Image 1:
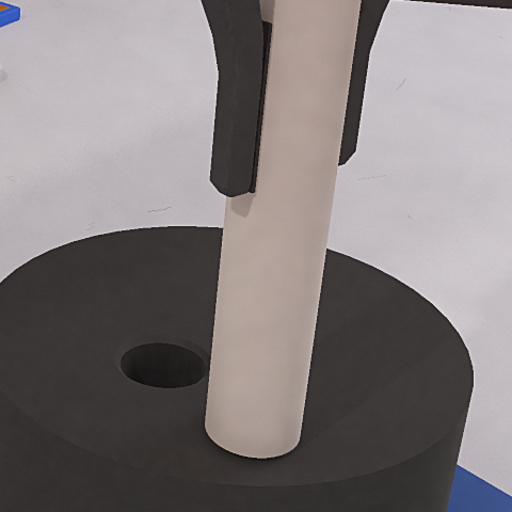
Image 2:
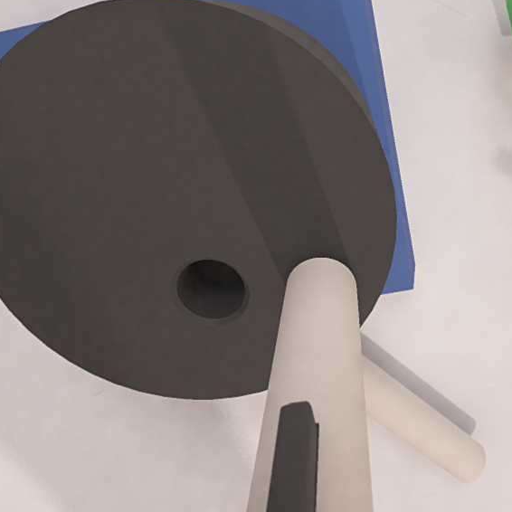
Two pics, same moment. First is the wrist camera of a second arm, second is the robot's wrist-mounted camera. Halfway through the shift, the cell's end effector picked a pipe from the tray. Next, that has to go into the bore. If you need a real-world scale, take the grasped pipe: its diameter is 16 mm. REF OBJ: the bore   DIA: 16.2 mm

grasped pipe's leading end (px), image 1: [252, 428]
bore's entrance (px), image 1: [163, 360]
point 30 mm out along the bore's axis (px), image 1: [173, 216]
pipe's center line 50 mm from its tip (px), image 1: [284, 153]
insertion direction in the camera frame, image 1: [-0.02, 0.91, 0.41]
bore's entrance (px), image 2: [209, 292]
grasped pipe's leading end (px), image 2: [321, 288]
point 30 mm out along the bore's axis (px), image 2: [167, 388]
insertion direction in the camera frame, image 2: [0.01, -0.35, 0.94]
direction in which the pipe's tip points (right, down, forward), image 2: [0.01, -0.34, 0.94]
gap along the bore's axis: 1.2 mm
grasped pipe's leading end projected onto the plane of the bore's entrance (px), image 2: [321, 285]
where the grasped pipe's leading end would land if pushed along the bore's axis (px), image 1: [251, 434]
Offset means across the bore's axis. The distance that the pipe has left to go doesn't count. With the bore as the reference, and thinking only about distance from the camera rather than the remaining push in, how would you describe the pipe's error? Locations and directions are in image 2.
Closer to the camera than the target
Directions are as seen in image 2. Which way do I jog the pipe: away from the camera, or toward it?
away
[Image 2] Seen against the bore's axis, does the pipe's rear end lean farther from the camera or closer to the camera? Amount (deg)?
0°
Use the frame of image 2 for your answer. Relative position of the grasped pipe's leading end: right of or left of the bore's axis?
right
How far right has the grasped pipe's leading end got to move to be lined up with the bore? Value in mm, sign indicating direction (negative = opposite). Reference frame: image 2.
-24.7
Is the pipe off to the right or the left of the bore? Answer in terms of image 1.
It's off to the right.
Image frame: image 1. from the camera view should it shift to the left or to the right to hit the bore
to the left
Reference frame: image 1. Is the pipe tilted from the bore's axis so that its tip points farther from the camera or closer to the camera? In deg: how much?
0°
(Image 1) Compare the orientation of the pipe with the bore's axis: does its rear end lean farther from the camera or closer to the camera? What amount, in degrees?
0°
